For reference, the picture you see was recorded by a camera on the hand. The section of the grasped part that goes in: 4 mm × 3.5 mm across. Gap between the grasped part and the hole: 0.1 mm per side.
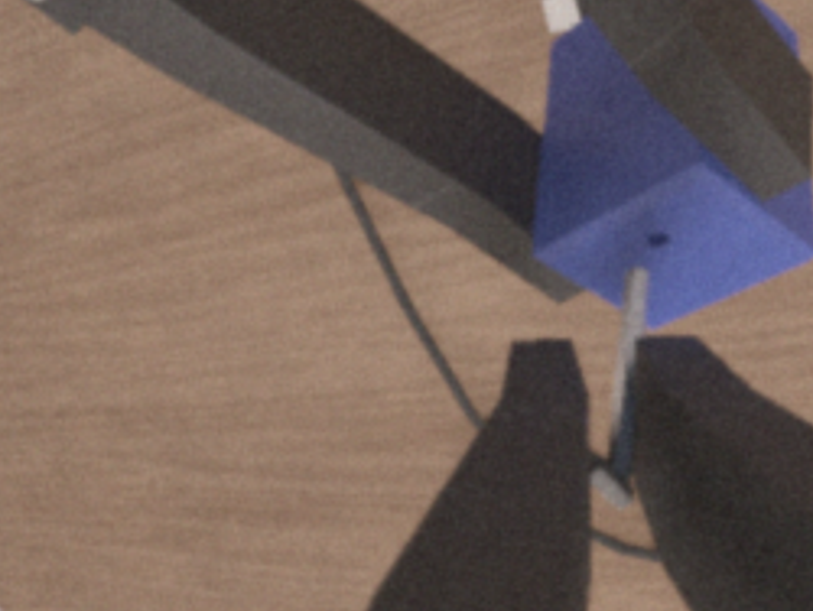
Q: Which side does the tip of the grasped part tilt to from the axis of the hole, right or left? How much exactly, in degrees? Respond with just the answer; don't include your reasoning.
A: Right, 4 degrees

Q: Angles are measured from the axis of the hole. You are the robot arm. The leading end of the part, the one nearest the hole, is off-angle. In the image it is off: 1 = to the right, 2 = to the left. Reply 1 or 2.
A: 1

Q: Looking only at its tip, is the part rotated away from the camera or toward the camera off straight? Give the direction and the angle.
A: Toward the camera, 7°

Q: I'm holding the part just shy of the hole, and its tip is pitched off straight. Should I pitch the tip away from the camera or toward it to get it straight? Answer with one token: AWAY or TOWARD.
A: AWAY

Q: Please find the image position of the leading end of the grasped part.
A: (638, 272)

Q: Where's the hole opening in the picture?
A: (658, 241)

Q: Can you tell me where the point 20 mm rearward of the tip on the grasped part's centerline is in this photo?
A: (627, 391)

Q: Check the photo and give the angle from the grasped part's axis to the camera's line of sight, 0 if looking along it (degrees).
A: 62 degrees

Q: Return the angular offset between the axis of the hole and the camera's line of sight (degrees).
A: 53 degrees

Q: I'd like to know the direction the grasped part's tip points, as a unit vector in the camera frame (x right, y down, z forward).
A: [0.16, -0.89, 0.43]

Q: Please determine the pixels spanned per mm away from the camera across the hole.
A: 3.8

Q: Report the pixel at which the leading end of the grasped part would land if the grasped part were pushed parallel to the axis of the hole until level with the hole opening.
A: (638, 239)

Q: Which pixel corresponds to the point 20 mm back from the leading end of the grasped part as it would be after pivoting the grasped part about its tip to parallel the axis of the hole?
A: (636, 385)
